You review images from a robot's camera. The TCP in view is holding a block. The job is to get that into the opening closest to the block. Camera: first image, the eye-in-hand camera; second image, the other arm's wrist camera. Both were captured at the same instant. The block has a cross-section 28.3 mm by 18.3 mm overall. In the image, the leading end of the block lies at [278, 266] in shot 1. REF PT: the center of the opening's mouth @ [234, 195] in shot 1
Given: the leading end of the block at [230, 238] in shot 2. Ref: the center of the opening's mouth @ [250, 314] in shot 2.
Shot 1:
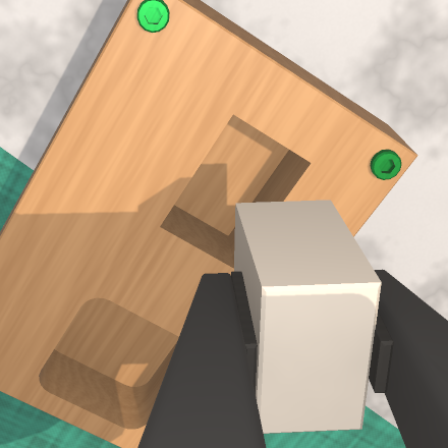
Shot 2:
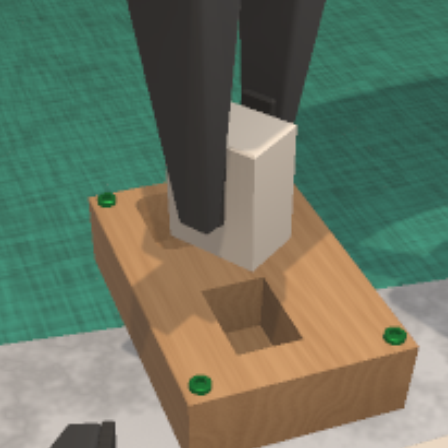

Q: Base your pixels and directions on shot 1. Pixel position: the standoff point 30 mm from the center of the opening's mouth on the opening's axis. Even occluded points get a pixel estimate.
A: [246, 248]

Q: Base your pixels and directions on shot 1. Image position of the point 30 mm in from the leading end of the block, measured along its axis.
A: [309, 347]

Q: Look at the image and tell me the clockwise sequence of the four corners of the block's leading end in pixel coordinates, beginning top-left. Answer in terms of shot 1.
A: [238, 204], [326, 201], [316, 322], [235, 325]

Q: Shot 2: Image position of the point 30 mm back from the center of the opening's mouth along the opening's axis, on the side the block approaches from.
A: [255, 232]

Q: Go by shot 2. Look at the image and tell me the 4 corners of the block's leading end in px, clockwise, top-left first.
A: [173, 236], [210, 207], [287, 239], [252, 271]

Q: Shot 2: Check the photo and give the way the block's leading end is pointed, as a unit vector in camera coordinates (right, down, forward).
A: [0.04, 0.65, 0.76]

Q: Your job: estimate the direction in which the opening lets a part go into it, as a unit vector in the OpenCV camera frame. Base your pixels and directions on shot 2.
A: [0.00, 0.66, 0.75]

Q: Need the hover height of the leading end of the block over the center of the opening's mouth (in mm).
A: 30.0 mm

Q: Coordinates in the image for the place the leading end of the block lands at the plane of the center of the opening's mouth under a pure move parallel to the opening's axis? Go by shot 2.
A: [227, 320]

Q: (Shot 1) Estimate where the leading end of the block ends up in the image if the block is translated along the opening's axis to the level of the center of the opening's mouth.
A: [261, 211]

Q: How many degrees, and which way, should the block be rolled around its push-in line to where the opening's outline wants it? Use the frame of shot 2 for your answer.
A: 33° clockwise.

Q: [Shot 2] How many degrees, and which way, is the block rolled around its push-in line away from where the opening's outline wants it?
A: 33° counterclockwise.

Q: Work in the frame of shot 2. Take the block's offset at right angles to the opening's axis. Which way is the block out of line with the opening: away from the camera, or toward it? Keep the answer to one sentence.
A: It is out of line toward the camera.

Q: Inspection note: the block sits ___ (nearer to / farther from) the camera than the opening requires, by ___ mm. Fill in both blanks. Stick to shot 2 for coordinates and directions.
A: Nearer to, 3.2 mm

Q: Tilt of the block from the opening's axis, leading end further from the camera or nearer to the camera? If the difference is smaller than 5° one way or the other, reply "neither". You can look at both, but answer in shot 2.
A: neither

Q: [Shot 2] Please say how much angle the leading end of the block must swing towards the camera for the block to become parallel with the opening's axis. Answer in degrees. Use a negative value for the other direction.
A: 1

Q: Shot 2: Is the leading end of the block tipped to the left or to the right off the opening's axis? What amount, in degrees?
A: right, 2°

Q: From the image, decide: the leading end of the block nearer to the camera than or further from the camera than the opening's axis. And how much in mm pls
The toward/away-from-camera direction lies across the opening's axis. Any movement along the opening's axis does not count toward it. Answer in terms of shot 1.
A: further, 5.7 mm
